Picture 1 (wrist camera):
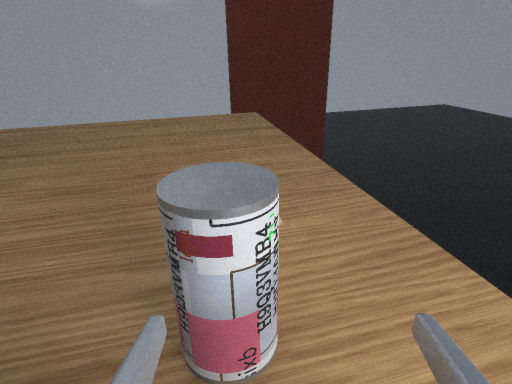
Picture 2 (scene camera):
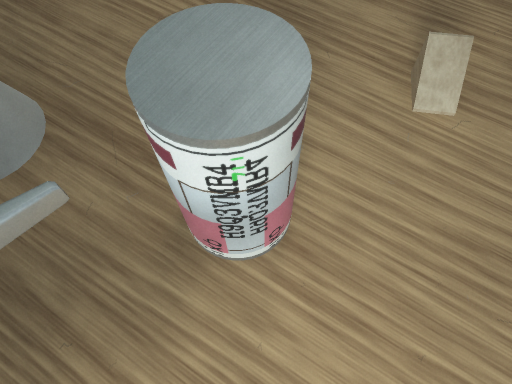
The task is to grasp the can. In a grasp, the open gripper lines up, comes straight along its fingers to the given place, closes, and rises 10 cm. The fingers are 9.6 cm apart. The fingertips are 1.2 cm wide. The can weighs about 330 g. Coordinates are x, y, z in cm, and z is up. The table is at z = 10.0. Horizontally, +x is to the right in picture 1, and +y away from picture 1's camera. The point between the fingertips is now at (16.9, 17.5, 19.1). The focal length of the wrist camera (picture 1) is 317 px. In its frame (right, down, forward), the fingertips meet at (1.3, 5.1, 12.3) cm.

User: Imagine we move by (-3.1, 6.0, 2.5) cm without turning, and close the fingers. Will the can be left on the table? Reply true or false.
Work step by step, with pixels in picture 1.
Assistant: Open fingertips: (129, 200) and (310, 198)
Their height above the table: 11.6 cm
Way in: clear.
The fingers overlap it by 2.4 cm from their tips.
Width at the pads: 6.2 cm
Once gripped, the pads press on it about 20° from head-on.
Weight: about 330 g
Center of mass: (225, 271)
The pads can hold that.
Answer: false

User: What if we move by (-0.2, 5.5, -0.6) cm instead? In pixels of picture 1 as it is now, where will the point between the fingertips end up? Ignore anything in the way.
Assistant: (274, 252)

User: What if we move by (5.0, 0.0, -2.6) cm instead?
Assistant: (405, 366)

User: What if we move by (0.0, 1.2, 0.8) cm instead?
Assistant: (286, 285)

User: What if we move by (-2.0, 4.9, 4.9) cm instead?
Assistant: (238, 162)
